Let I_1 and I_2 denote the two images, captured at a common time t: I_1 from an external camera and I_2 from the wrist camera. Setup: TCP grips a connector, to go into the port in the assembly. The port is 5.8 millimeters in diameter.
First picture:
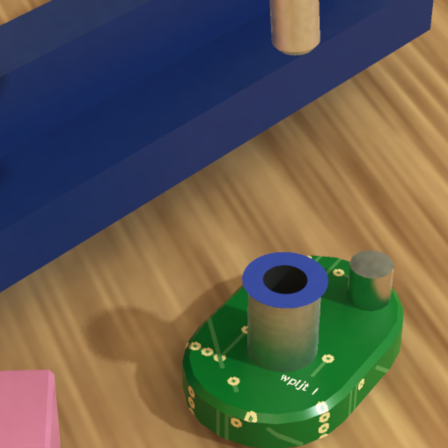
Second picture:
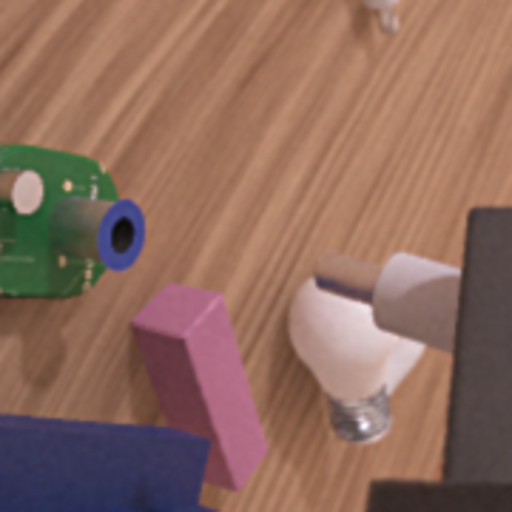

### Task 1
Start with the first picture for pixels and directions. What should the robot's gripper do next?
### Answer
Tilt the connector's back end 4° to the right and 5° nearer to the camera, pivoting on its tip. Move the connector 1 mm further from the camera. Then guide it straight in.
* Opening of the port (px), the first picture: (285, 279)
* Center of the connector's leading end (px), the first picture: (296, 47)
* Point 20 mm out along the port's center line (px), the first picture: (290, 153)
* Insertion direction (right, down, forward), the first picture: [-0.04, 0.73, 0.68]
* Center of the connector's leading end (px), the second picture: (321, 269)
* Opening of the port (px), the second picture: (122, 235)
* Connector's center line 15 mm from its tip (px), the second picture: (419, 300)
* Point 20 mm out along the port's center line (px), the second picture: (226, 254)
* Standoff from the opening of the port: 35 mm
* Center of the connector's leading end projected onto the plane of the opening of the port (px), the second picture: (124, 232)
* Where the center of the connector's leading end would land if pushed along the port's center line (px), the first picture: (286, 282)
